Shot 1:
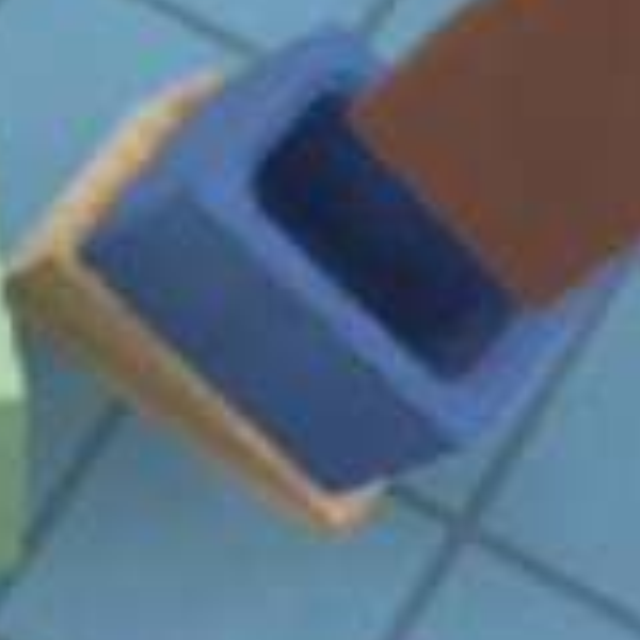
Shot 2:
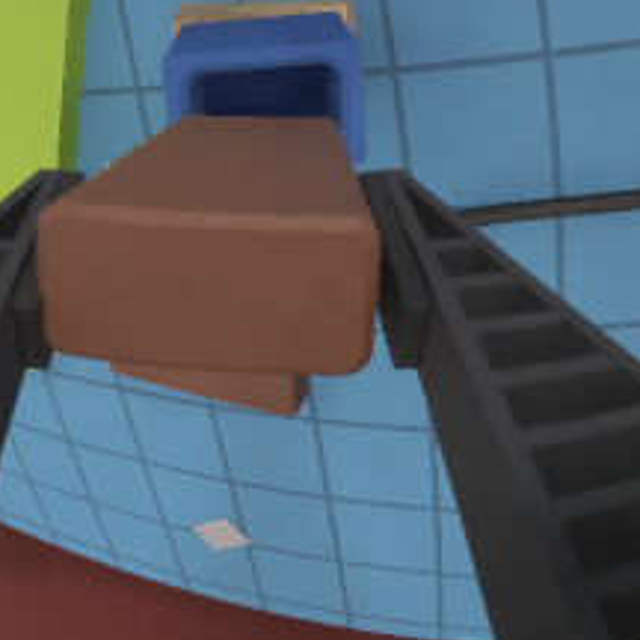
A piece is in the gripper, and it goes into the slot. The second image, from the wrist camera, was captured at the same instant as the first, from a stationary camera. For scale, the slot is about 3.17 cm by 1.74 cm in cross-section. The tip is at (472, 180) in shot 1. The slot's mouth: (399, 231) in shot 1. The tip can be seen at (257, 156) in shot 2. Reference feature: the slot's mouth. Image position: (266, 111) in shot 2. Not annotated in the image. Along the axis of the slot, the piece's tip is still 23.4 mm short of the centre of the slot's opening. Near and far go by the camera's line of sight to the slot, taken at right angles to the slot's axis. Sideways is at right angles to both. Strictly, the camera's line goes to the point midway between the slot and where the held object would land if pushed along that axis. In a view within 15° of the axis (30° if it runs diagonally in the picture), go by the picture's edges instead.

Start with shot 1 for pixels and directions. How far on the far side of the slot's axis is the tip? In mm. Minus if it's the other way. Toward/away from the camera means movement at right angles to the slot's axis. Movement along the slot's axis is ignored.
-1.6

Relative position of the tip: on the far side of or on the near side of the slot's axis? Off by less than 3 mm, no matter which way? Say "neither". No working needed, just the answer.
neither

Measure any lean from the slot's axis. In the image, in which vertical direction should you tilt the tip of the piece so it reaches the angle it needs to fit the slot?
Up

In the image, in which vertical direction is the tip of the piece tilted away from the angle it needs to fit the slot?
Down

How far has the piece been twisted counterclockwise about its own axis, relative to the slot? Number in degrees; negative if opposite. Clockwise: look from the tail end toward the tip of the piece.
-6

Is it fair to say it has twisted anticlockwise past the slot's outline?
No

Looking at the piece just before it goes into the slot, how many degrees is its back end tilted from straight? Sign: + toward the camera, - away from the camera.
-9°

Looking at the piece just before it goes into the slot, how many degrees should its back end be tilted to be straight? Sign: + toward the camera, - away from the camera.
+9°

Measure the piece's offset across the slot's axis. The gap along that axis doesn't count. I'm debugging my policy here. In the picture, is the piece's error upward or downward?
Upward

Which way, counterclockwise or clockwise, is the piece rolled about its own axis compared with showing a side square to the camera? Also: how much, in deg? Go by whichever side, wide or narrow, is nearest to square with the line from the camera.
Counterclockwise, 7°
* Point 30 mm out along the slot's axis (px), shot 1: (518, 174)
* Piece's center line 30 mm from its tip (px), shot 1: (618, 66)
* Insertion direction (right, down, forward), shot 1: [-0.27, 0.31, 0.91]
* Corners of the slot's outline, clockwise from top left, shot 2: (185, 76), (340, 63), (344, 144), (194, 156)
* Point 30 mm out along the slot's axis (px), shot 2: (268, 164)
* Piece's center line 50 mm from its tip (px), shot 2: (227, 233)
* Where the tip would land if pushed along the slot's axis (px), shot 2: (256, 116)
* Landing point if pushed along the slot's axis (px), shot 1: (381, 224)

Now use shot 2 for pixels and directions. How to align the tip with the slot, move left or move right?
Right
